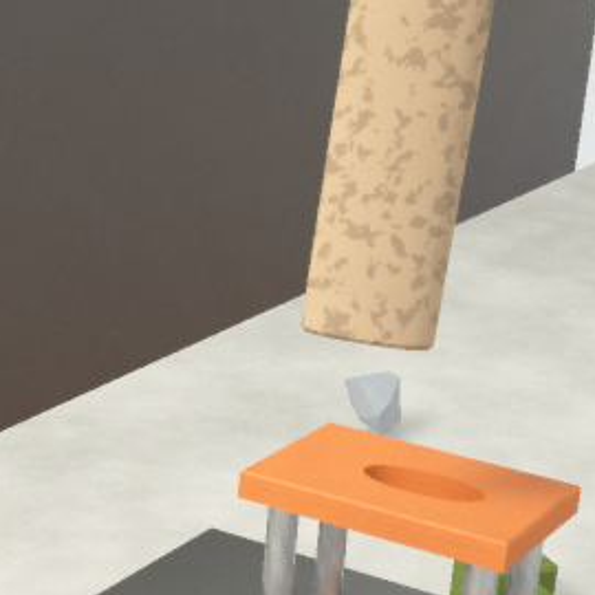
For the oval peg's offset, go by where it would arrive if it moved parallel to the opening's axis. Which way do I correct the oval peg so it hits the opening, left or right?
right

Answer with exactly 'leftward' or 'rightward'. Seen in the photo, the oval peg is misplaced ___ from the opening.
leftward

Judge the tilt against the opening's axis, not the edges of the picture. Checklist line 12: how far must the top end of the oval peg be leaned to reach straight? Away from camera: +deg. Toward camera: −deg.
-8°

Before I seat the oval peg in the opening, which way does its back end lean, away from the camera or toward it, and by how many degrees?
Away from the camera, by 8 degrees.

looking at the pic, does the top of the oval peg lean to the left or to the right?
right

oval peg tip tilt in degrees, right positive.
-4

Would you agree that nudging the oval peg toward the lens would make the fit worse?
Yes

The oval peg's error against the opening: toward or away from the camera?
Toward
